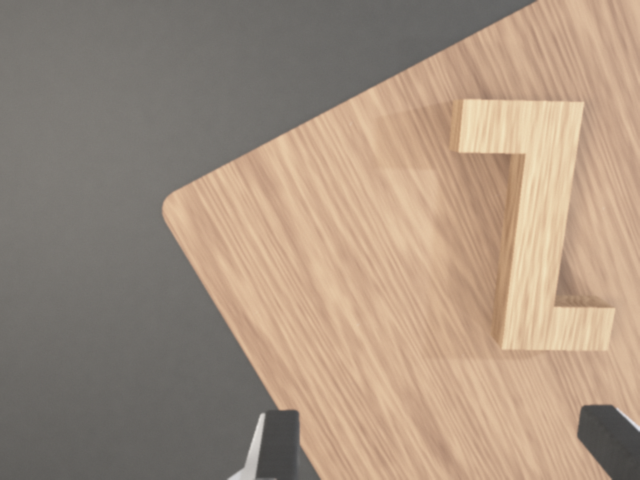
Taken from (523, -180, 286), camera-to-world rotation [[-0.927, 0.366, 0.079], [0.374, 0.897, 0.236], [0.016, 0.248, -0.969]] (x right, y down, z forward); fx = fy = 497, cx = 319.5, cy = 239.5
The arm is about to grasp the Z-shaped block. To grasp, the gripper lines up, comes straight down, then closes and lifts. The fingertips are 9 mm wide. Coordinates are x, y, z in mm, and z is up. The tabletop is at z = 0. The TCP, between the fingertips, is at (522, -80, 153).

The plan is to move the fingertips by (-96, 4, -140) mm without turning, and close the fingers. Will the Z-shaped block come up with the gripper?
Yes
